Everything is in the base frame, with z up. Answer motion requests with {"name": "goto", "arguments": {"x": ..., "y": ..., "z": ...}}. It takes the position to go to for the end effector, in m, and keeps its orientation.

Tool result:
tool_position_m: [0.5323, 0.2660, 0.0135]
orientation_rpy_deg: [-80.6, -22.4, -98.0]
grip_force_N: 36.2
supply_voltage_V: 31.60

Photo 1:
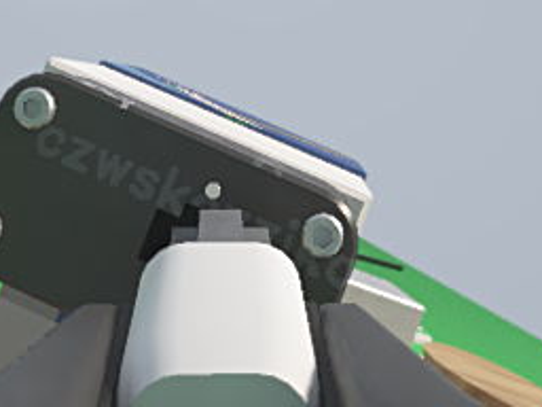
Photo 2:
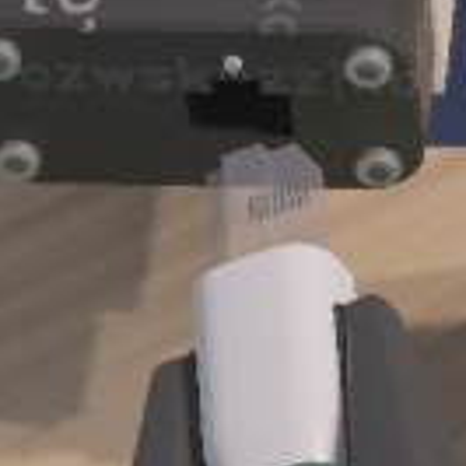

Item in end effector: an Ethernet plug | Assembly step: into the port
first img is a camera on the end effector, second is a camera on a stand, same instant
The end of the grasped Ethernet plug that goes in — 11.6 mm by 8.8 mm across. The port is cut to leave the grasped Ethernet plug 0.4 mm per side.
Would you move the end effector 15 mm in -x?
{"name": "goto", "arguments": {"x": 0.5173, "y": 0.2660, "z": 0.0135}}
